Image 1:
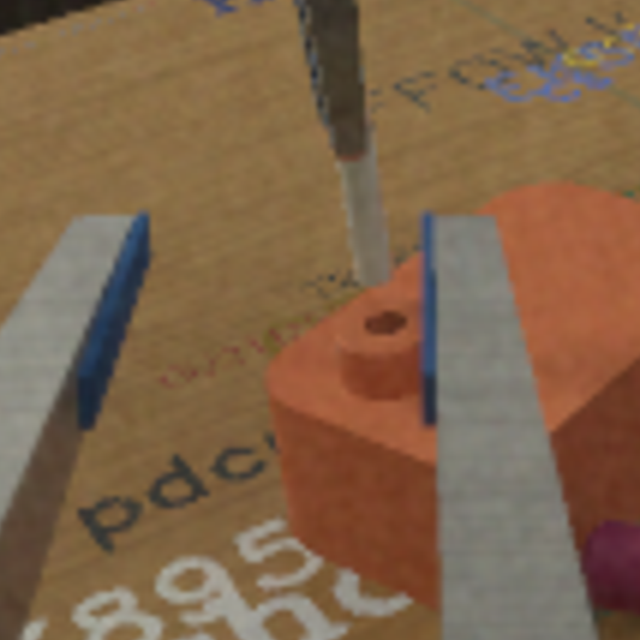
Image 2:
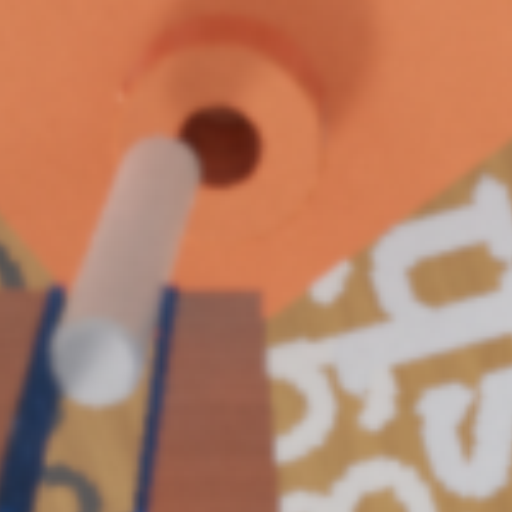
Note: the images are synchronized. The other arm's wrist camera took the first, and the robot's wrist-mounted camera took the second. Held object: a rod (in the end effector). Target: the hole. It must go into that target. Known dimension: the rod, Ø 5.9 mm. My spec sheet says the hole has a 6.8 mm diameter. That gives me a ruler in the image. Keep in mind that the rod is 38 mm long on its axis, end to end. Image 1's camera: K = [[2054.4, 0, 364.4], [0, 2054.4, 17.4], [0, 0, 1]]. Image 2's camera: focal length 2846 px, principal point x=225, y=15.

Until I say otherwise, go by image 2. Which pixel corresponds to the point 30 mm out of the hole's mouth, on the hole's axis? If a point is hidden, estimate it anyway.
x=198, y=286
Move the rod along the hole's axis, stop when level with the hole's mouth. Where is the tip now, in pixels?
x=165, y=148
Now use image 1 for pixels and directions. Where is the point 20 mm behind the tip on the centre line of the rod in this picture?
x=358, y=163
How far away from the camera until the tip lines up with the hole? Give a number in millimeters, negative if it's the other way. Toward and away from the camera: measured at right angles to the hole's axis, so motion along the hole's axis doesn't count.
-4
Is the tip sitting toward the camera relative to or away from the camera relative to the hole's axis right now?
away
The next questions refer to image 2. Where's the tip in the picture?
x=161, y=171
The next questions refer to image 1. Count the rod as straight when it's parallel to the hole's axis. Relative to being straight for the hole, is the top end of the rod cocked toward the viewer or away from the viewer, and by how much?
Away from the viewer, 2.5°
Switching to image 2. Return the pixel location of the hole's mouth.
x=218, y=147
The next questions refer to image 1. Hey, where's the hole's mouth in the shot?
x=385, y=323
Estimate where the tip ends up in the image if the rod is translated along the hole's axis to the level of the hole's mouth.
x=379, y=310
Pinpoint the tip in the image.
x=375, y=279
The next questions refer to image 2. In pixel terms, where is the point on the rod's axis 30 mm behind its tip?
x=110, y=318
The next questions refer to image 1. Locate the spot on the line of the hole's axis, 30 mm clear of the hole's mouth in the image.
x=361, y=151
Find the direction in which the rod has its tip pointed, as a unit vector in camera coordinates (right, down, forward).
[0.13, 0.93, 0.35]
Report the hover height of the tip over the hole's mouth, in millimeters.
6 mm
